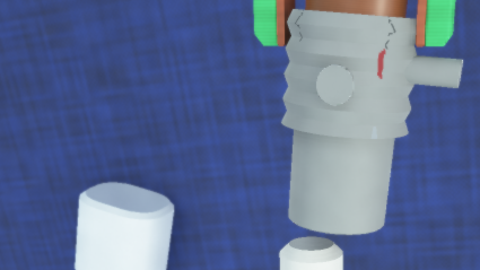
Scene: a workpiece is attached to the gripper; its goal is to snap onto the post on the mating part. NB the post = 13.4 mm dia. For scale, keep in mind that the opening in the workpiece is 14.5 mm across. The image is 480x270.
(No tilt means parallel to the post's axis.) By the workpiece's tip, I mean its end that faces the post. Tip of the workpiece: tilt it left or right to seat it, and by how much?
Right by 4°
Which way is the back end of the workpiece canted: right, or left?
It's canted right.
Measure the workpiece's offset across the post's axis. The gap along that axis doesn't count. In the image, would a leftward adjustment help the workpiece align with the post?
Yes
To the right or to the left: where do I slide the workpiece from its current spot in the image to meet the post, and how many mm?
To the left, 5.1 mm
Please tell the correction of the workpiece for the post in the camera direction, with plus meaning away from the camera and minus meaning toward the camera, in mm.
+1.4 mm
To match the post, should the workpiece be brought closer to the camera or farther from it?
Farther
